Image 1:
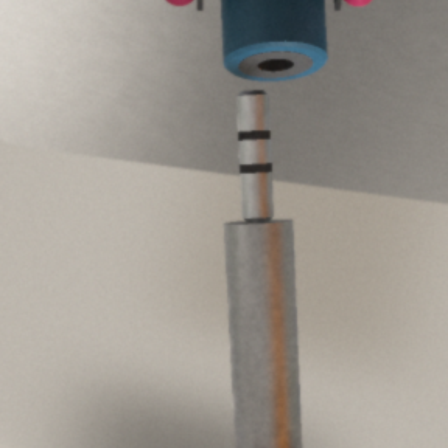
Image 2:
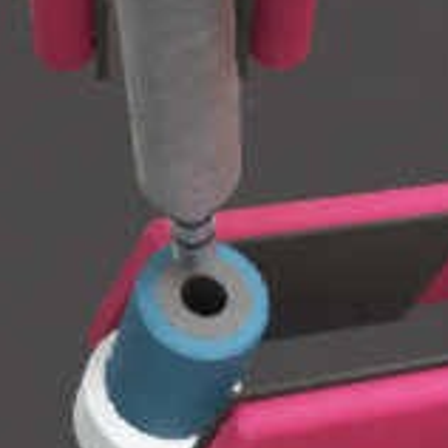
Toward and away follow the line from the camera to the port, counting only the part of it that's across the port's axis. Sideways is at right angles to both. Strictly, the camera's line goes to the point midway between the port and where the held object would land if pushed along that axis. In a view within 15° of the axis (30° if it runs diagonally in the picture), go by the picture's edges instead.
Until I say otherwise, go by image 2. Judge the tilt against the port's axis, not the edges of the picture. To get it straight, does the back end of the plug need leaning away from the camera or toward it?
Away from the camera
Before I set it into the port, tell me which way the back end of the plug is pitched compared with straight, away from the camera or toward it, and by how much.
Toward the camera by 11°
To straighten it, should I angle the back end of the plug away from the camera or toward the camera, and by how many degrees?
Away from the camera, 11 degrees
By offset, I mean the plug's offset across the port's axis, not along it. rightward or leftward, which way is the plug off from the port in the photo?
leftward
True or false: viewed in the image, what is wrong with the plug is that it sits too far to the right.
False
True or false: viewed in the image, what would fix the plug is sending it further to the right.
True
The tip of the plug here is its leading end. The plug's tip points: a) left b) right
b
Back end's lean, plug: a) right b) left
b
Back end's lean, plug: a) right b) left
b
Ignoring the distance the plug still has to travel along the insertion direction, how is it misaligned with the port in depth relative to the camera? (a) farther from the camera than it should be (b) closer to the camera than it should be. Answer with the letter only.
a
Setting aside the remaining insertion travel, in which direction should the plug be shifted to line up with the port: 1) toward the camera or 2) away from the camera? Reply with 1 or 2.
1
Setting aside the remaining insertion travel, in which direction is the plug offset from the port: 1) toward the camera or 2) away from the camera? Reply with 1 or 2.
2
